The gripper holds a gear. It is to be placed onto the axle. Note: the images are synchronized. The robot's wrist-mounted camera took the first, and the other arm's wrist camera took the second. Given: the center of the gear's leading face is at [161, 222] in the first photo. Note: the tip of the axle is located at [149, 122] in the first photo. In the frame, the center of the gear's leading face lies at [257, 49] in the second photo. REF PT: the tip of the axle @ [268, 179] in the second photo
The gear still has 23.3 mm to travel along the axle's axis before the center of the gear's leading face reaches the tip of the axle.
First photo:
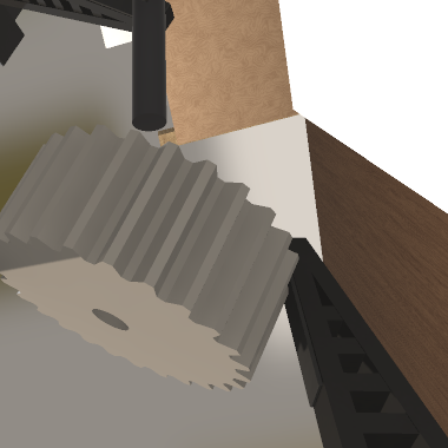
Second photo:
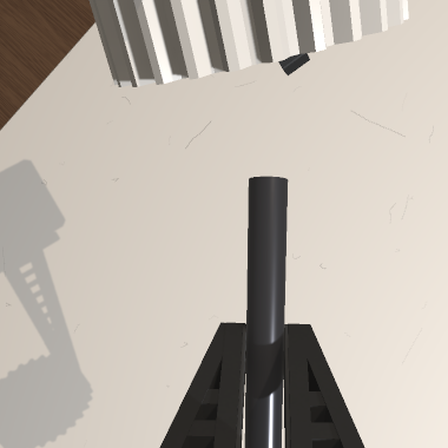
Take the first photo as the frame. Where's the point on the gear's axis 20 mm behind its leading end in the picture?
[114, 311]

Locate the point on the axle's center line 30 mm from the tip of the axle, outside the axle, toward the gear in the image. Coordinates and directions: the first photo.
[149, 260]

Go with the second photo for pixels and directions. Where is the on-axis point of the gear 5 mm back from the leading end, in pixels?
[252, 18]

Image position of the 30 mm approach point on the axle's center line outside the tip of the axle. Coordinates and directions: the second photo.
[271, 2]

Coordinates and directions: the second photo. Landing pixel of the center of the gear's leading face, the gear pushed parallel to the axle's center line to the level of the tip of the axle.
[255, 181]

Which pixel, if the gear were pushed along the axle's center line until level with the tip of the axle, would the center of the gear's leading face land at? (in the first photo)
[160, 114]

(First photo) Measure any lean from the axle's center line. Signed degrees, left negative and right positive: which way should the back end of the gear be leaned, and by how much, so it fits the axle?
+25.7°

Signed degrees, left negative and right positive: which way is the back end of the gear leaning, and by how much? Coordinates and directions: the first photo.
-25.7°

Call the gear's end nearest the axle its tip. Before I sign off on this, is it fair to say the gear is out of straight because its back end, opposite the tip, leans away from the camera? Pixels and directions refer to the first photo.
No

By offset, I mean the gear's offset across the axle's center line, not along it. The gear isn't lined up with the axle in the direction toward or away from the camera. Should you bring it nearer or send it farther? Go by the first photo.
Farther

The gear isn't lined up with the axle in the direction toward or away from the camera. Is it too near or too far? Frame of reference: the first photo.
Too near
